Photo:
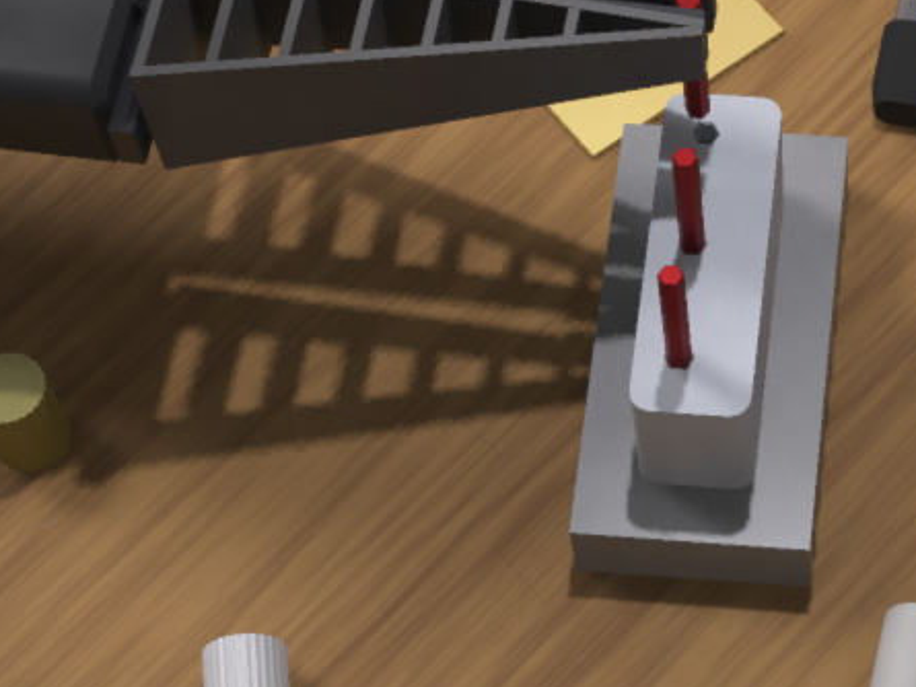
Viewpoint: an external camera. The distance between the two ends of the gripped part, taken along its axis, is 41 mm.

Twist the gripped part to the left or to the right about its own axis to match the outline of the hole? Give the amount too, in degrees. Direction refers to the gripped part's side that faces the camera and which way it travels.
Right, 3°

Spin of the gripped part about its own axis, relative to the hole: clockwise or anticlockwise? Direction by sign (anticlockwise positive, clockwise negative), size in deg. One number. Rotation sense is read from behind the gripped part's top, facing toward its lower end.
-3

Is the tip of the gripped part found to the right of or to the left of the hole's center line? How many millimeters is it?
Left, 1 mm

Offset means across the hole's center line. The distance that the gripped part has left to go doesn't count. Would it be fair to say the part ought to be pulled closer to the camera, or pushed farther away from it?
pulled
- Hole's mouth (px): (705, 133)
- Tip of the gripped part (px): (697, 110)
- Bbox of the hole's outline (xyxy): [692, 122, 718, 143]
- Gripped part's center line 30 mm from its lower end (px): (690, 29)
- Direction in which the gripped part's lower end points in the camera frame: [0.02, 0.41, 0.91]
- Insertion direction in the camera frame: [0.02, 0.42, 0.91]
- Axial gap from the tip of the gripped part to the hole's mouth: 8 mm
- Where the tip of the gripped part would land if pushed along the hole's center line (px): (699, 130)
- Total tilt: 0°
